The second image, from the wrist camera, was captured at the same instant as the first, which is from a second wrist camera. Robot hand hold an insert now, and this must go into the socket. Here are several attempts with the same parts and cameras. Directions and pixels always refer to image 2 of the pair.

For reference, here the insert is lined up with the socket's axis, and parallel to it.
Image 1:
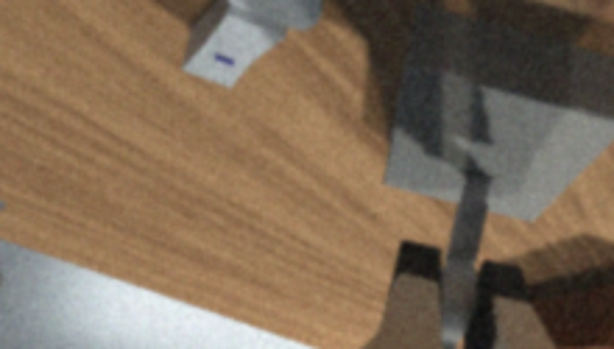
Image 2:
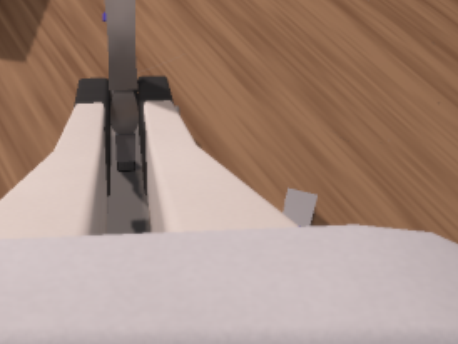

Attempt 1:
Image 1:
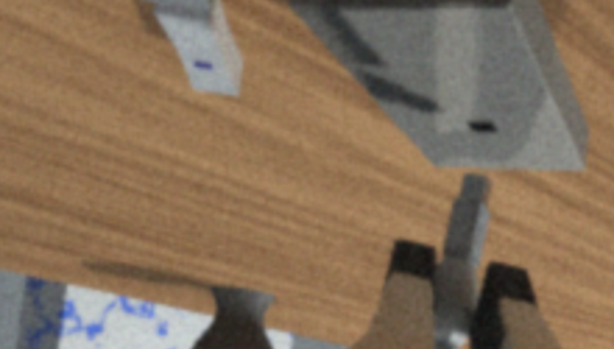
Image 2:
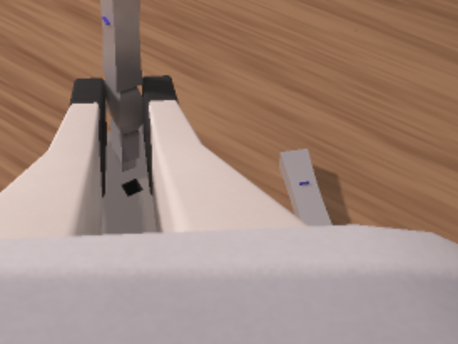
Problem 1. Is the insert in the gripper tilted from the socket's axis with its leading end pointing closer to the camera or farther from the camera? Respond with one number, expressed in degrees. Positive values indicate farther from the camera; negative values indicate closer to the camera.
-1
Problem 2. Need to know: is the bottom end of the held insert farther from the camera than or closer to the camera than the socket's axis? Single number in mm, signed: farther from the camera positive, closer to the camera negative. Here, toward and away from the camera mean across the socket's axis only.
1.5
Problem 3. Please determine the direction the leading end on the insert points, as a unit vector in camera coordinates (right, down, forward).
[0.00, 0.66, 0.75]

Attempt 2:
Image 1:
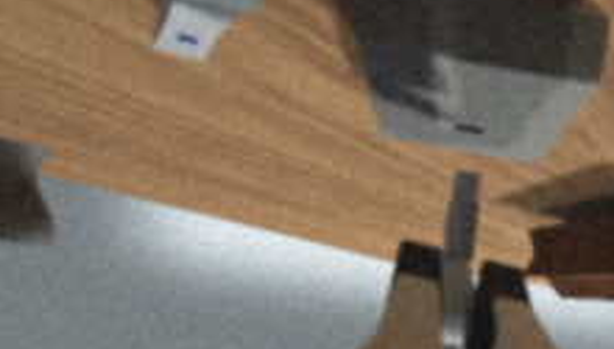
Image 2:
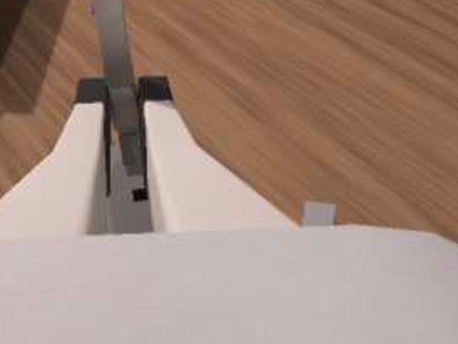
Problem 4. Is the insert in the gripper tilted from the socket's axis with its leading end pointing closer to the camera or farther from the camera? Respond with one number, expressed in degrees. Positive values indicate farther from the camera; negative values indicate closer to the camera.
0
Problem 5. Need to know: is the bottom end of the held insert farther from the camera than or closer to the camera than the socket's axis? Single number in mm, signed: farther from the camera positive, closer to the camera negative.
2.7
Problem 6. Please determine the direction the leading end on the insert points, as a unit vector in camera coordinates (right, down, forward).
[0.11, 0.74, 0.66]

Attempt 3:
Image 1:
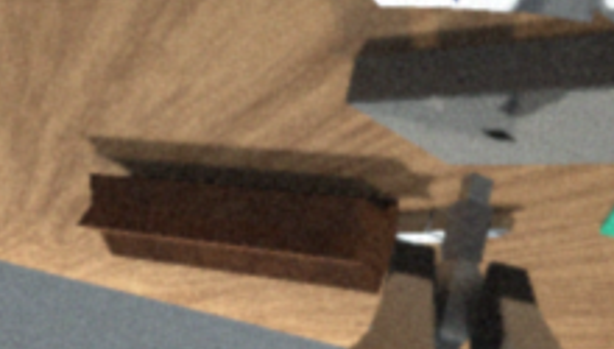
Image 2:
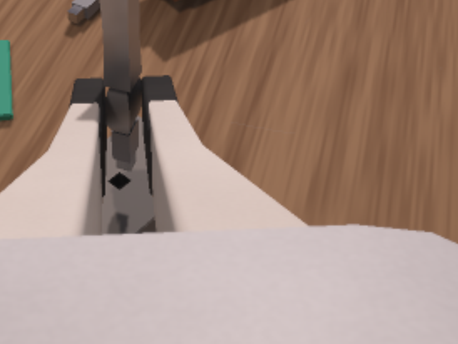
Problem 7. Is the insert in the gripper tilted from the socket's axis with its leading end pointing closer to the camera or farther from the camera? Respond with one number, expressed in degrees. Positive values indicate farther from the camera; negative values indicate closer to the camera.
0
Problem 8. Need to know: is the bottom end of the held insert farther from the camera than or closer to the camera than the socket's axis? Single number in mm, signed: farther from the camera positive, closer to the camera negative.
-2.0
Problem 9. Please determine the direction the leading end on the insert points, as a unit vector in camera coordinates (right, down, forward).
[0.00, 0.66, 0.75]
